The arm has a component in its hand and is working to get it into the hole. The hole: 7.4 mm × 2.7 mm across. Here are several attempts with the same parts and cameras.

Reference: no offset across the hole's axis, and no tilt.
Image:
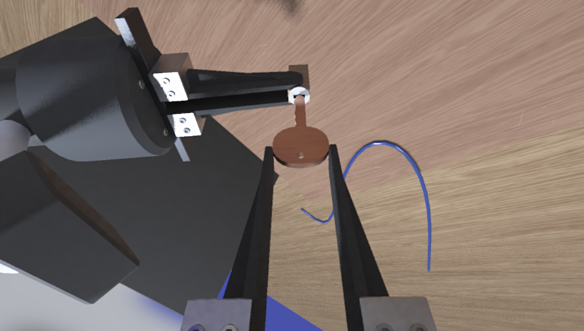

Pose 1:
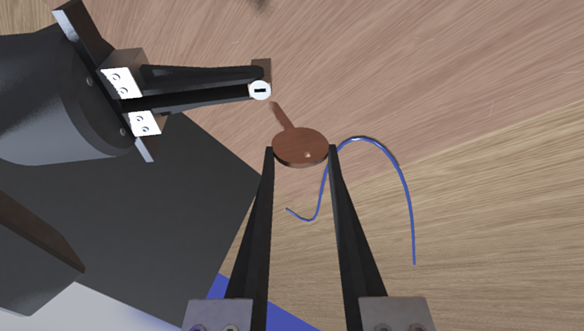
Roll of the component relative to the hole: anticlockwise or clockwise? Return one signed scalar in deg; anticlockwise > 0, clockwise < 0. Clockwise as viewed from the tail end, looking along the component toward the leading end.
-3
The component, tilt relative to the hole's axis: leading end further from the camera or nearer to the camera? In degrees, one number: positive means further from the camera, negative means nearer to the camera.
5
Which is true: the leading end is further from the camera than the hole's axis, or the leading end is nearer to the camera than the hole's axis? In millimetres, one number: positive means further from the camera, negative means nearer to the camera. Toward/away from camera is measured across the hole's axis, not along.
6.3
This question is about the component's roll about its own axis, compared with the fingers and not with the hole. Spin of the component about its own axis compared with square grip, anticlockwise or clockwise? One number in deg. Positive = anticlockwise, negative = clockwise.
-3
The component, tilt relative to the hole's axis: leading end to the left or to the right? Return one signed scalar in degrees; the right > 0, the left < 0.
-19
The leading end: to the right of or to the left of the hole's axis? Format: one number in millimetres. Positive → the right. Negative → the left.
6.6
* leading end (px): (270, 102)
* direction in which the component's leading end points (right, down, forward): [-0.38, -0.63, 0.67]
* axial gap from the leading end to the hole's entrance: 2.6 mm

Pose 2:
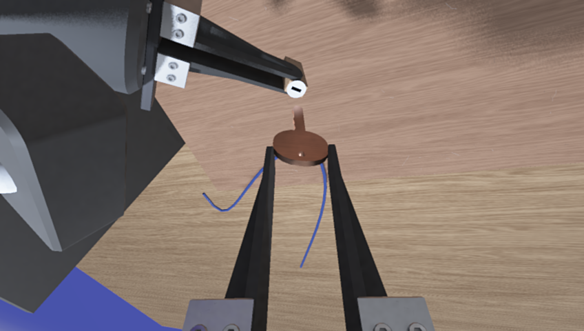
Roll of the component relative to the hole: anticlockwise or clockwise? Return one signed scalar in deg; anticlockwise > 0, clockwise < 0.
19
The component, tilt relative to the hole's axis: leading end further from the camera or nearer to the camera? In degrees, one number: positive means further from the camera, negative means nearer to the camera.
11
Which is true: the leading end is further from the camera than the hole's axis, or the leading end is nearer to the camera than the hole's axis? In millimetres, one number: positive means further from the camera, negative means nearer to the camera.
2.5
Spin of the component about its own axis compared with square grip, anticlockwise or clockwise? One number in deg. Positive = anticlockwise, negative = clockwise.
-9
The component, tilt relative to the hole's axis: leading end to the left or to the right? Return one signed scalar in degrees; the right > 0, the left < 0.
3
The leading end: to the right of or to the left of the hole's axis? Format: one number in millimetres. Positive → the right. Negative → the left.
-2.1
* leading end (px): (296, 107)
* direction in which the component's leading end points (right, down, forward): [-0.03, -0.61, 0.79]
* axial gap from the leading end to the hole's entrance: 15.8 mm

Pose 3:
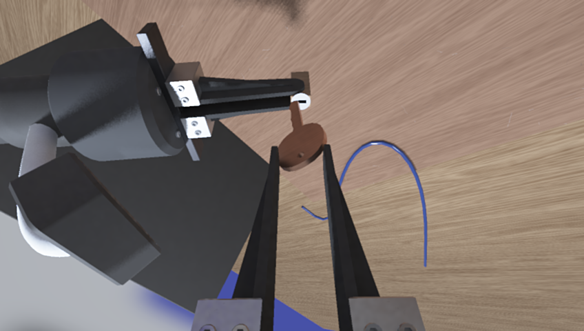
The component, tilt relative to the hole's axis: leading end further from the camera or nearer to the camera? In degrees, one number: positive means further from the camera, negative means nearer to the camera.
5
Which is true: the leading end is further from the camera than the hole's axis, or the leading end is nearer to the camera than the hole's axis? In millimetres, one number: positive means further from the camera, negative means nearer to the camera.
-7.1
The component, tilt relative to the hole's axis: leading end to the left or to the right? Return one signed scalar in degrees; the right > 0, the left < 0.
-4
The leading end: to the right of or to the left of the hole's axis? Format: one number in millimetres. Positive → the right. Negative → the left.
-4.9
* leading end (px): (293, 102)
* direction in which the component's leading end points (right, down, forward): [-0.07, -0.66, 0.75]
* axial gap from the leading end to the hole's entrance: 11.8 mm

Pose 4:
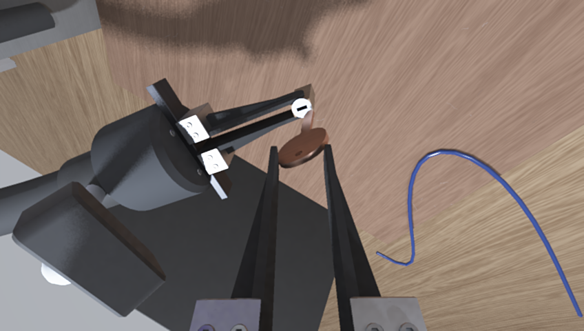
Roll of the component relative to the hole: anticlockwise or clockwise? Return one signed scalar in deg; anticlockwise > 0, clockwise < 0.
8
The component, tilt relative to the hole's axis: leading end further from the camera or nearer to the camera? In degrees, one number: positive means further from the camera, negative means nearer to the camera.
-1
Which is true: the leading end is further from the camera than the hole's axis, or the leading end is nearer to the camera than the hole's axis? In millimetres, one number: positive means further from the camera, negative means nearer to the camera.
0.5
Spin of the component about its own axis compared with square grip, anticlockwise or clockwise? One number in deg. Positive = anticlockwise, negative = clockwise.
28
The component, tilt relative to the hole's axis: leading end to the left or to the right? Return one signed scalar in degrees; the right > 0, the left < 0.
2
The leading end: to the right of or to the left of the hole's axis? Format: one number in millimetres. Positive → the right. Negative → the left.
5.2
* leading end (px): (309, 111)
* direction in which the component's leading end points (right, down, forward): [0.14, -0.56, 0.82]
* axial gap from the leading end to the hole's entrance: 2.7 mm

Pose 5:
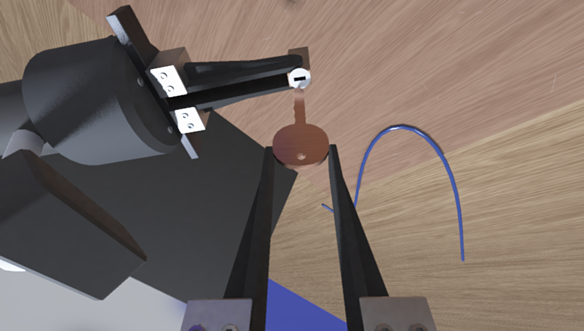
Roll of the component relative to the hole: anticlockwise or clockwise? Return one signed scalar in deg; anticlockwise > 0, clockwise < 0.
-7
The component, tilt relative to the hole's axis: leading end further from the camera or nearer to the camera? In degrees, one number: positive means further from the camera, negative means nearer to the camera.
-6
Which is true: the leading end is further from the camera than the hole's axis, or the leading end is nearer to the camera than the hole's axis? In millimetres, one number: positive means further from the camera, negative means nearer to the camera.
5.5
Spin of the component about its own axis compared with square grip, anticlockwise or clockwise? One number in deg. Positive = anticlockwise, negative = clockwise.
0
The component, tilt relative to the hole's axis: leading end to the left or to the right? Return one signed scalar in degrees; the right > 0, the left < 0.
-1
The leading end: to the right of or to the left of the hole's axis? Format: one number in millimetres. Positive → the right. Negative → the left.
-1.3
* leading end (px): (297, 88)
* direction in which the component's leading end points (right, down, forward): [-0.01, -0.79, 0.61]
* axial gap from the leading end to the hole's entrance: 1.5 mm

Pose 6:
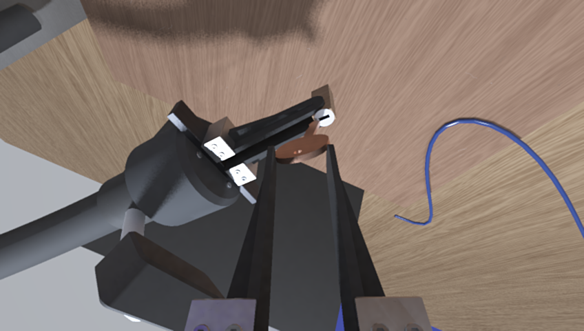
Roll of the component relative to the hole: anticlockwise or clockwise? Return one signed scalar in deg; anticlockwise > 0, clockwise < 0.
-8
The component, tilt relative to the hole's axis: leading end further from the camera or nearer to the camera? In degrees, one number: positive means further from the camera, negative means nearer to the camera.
17
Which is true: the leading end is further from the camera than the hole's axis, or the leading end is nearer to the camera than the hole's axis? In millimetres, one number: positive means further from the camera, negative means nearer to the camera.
2.4
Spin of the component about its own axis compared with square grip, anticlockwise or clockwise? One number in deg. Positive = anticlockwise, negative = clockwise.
15
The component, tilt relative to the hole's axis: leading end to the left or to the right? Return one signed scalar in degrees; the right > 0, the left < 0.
9
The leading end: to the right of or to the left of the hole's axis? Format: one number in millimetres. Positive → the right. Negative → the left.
-5.5
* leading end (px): (315, 122)
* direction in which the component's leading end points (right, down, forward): [0.23, -0.43, 0.87]
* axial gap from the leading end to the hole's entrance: 0.6 mm
